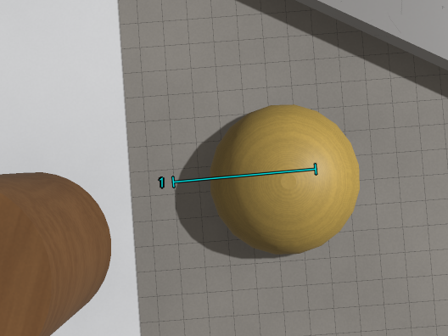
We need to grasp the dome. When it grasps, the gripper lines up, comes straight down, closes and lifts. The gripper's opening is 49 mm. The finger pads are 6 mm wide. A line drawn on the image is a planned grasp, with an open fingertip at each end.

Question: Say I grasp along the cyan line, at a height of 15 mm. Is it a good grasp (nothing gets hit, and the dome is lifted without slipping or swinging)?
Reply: No
